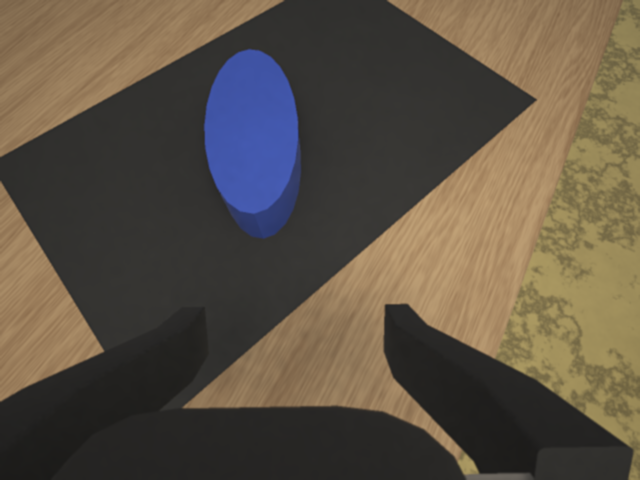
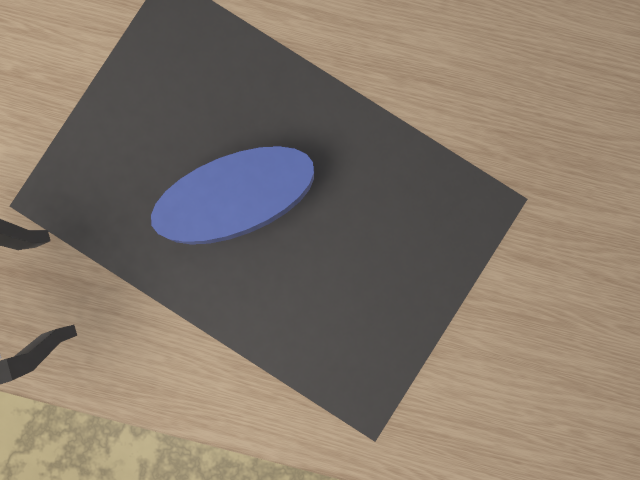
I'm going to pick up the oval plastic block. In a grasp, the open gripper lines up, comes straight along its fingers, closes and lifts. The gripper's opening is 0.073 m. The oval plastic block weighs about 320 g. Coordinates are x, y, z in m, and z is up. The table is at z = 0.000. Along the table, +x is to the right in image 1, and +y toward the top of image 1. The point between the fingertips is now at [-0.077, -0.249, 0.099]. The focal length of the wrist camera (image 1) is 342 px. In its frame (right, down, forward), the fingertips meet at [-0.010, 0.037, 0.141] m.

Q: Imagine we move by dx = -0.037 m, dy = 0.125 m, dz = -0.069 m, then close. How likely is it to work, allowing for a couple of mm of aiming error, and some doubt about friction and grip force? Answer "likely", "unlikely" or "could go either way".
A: likely

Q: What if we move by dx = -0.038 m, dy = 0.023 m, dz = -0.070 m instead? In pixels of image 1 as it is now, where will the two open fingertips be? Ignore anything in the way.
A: [186, 310] and [302, 308]

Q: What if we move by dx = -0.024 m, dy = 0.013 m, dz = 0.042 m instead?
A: [94, 268] and [326, 265]

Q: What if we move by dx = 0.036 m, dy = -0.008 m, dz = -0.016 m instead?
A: [296, 356] and [459, 353]

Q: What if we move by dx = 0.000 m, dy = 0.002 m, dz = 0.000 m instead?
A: [207, 326] and [383, 324]

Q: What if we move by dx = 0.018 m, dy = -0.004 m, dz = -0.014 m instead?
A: [256, 345] and [420, 342]

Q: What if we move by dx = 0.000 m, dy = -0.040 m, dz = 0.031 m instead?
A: [155, 458] and [412, 453]

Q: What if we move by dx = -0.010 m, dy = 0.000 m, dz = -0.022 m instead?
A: [200, 338] and [354, 336]

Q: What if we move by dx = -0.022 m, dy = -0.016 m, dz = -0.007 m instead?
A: [152, 373] and [329, 370]
